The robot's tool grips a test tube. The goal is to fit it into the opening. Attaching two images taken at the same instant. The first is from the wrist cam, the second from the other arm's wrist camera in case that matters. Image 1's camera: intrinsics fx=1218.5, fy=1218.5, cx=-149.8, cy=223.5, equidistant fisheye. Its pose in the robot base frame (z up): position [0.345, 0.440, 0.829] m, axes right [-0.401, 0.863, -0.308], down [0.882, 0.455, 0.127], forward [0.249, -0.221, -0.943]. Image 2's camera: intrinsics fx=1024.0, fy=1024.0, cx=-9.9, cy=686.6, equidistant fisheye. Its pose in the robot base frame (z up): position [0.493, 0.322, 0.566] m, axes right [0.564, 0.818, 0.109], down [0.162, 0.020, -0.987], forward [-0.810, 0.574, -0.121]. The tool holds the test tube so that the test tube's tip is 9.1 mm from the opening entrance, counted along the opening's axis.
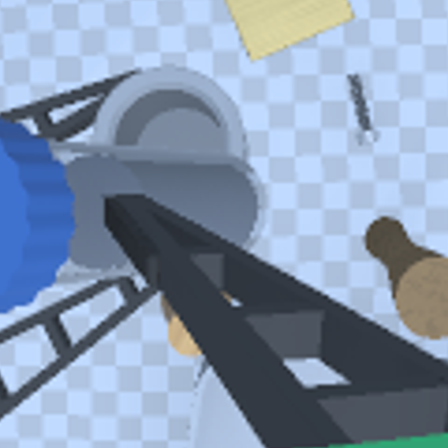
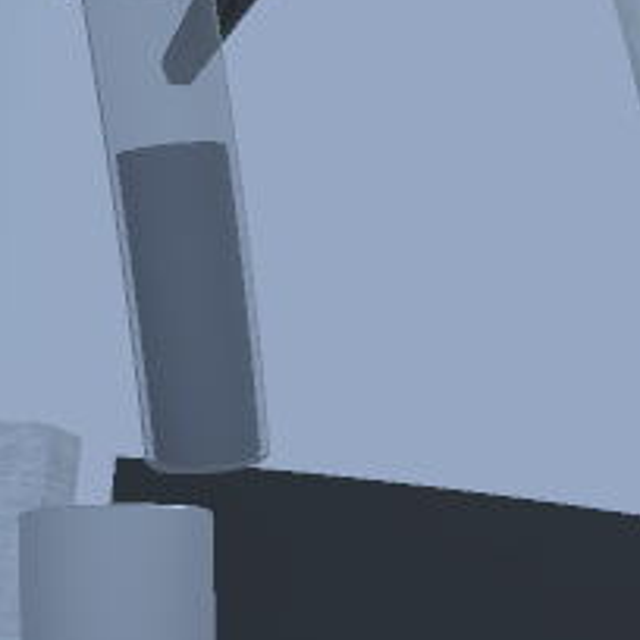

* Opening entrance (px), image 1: (168, 143)
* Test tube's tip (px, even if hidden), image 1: (218, 206)
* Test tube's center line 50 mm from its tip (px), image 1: (104, 211)
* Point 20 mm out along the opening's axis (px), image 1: (159, 135)
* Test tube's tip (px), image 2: (208, 461)
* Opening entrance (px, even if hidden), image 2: (115, 512)
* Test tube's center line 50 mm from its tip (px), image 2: (174, 169)
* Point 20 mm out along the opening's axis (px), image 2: (111, 394)
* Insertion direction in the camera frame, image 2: [0.02, 1.00, 0.08]
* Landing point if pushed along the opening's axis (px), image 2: (209, 514)
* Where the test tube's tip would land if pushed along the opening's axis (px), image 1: (220, 207)
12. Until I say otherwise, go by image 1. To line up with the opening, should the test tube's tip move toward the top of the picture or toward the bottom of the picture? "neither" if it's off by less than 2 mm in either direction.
Up
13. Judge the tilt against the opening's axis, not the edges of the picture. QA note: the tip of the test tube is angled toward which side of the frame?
Right
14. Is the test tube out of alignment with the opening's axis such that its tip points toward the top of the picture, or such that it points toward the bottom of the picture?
Up
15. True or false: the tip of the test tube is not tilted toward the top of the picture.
False
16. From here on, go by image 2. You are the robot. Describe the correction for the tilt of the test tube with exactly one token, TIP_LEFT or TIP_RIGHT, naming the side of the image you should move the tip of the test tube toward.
TIP_LEFT
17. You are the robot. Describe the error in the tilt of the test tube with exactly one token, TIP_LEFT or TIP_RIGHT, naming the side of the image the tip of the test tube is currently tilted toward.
TIP_RIGHT
